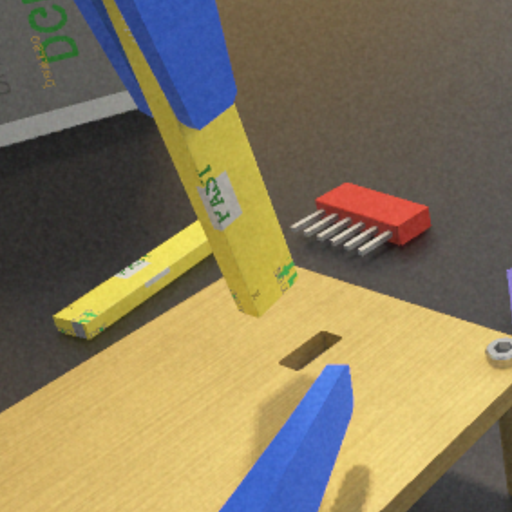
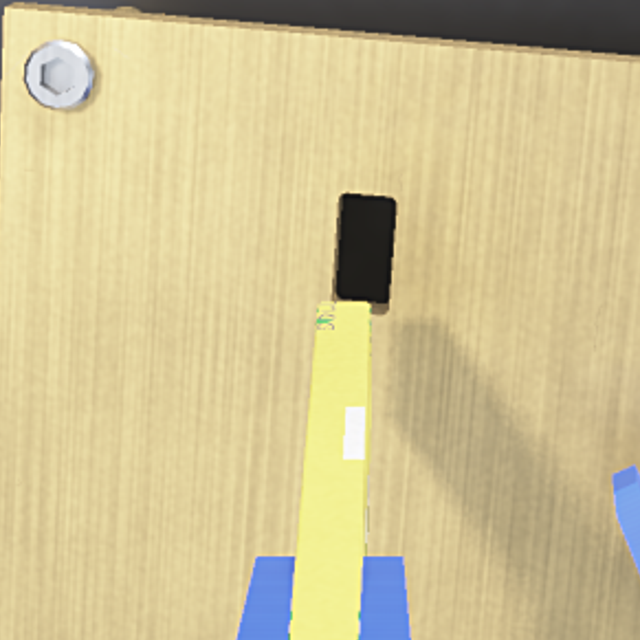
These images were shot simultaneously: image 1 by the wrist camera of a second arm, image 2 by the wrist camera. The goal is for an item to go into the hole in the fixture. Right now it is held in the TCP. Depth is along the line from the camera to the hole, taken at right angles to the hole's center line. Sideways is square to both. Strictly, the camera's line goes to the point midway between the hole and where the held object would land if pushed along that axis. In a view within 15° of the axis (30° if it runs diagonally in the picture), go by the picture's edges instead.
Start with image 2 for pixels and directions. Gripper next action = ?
Tilt the item's tail end 4 degrees left and 11 degrees toward the top of the picture, pivoting on its leading end. Twist it 4 degrees clockwise, as seen from its tail end. Move the item 5.5 mm toward the top of the picture. Then push it straight in.
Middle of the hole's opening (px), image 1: (310,350)
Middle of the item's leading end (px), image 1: (269,293)
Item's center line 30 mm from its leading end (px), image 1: (210,147)
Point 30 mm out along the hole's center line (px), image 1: (275,201)
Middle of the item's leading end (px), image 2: (344,357)
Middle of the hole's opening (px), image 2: (363,254)
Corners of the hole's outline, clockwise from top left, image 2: (338,192), (397,197), (388,316), (330,310)
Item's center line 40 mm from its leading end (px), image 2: (329,618)
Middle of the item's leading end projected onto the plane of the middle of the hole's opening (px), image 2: (360,312)
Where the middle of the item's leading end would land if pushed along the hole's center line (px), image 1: (287,367)
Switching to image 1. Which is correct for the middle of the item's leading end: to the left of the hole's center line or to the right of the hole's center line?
Left
